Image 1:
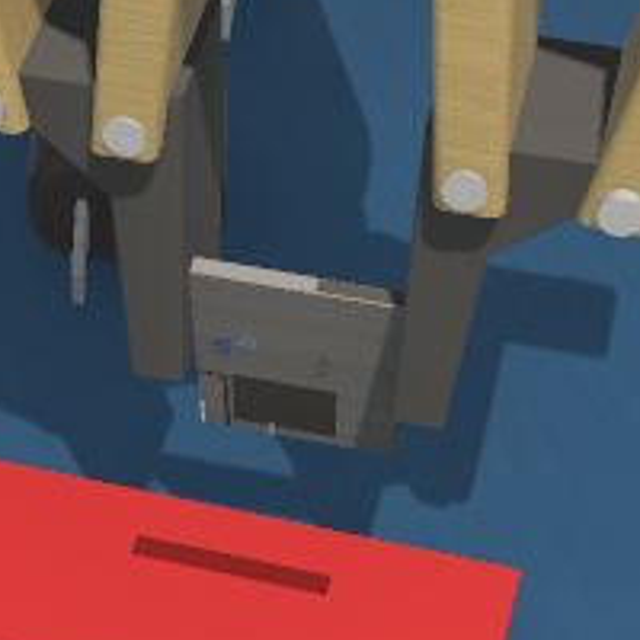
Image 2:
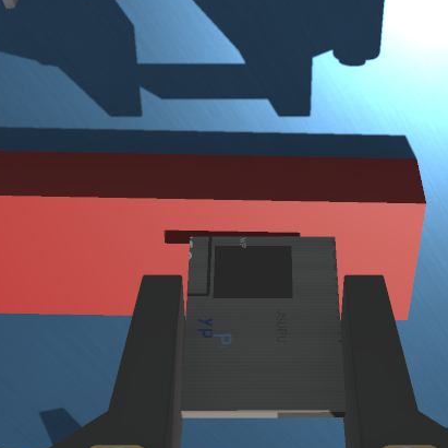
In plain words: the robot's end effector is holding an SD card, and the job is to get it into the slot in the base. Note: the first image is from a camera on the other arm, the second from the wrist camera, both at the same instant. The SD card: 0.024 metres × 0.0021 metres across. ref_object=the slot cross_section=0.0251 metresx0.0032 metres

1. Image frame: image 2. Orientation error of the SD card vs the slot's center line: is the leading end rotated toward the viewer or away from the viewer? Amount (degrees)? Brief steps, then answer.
If it were straight, the SD card would be seen about 40° from end-on
It's seen about 53° from end-on
Its tail end leans 53 - 40 = 13° away from the viewer, so its leading end points toward the viewer
Final answer: Toward, 13 degrees
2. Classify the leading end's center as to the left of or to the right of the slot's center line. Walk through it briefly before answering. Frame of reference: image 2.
Leading end at [262, 239], slot at [232, 237]
Gap along the axis ≈ 14.0 mm
Pushed straight in, it lands at [262, 189]
Its miss has a component of 29.4 px to the right
Scale that way ≈ 5.51 px/mm
Offset = 29.4 / 5.51 = 5.3 mm
Final answer: Right
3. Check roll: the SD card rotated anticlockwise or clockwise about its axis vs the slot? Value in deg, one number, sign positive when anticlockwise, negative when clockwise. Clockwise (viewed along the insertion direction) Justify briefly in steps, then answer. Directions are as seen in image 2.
Across its leading end, its midline runs from [190, 239] to [334, 239]
Matched to the slot, that would run from [190, 238] to [334, 240]
So it's rolled about 1° anticlockwise
Final answer: 1
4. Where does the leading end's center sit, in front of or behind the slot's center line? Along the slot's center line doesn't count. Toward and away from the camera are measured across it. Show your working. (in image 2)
Image 2: leading end at [262, 239], slot at [232, 237]
Image 1: leading end at [299, 431], slot at [230, 564]
Let g be the gap along the axis, d the offset away from image 2's camera, and s the offset to the right in image 2
s ≈ 5.3 mm
In image 2 it looks 0.1 mm out along the axis: 0.64 g + 0.77 d - 0.02 s = 0.1
In image 1 it looks 16.5 mm out along the axis: 0.63 g - 0.75 d - 0.19 s = 16.5
Solving: g = 14.1 mm, d = -11.5 mm
Final answer: In front
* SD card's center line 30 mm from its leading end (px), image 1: [298, 292]
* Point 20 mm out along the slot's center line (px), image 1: [233, 456]
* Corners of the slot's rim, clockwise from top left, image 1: [138, 534], [331, 576], [325, 595], [130, 553]
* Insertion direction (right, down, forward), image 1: [0.02, 0.59, 0.80]
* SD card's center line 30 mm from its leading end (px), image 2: [263, 402]
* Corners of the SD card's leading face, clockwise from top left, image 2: [190, 236], [335, 235], [334, 243], [190, 243]
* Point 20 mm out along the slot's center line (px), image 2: [229, 314]
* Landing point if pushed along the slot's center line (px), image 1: [294, 506]
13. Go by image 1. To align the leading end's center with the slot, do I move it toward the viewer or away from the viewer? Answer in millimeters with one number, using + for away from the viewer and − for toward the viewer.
-10.0
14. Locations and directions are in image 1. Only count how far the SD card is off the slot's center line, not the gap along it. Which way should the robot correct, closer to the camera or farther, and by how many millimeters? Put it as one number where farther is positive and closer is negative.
-10.0 mm
